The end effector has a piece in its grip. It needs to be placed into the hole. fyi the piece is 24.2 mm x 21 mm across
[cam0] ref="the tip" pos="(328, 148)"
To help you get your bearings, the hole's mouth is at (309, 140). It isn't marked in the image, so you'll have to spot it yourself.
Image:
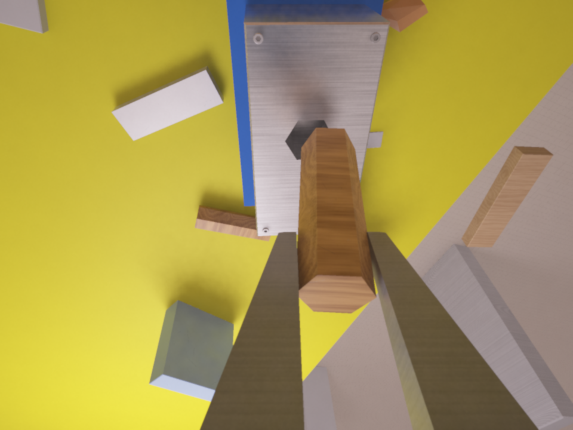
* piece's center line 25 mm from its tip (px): (330, 185)
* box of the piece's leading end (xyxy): [302, 127, 354, 167]
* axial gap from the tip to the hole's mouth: 18.2 mm
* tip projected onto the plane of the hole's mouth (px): (322, 130)
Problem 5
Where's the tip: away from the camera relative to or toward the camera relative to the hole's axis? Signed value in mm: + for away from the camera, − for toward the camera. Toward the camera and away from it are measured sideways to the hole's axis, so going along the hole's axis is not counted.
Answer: -3.5
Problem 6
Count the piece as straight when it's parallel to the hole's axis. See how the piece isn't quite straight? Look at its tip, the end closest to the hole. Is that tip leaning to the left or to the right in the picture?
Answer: Right
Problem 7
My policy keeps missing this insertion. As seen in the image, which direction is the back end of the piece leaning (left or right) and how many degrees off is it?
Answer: Left, 9 degrees
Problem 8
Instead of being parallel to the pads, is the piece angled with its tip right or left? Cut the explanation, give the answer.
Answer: right
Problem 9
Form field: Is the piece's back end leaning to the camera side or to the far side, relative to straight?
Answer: The back end leans 3° to the far side.
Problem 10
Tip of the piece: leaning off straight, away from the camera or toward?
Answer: Toward
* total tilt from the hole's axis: 9°
